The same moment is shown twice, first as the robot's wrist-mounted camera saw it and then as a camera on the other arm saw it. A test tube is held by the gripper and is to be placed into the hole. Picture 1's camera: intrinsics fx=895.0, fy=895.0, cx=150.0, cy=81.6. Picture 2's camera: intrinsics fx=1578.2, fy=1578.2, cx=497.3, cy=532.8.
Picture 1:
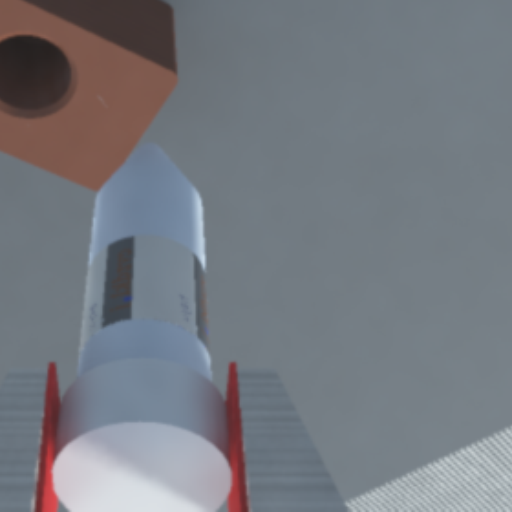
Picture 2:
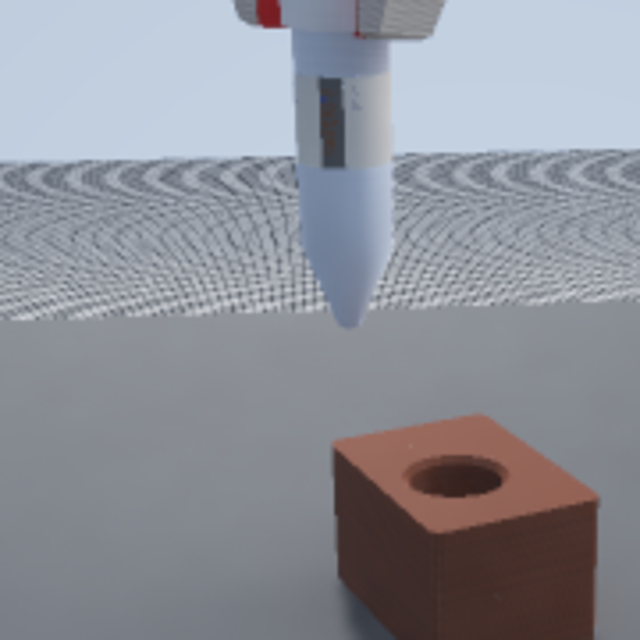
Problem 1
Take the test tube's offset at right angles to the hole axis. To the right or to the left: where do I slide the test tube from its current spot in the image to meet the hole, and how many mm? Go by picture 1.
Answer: To the left, 27 mm
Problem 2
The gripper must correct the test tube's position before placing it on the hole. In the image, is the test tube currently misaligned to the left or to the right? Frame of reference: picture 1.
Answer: To the right
